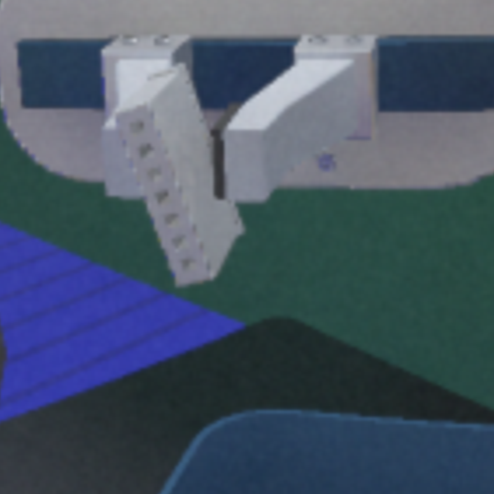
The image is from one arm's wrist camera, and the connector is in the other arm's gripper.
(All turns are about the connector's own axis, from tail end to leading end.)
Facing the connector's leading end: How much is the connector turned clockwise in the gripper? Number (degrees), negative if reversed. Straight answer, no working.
-17

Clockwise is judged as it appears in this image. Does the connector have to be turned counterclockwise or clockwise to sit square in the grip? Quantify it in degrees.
17 degrees clockwise

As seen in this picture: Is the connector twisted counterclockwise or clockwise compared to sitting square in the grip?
counterclockwise

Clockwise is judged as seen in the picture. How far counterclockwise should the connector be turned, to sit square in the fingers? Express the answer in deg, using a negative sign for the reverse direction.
-17
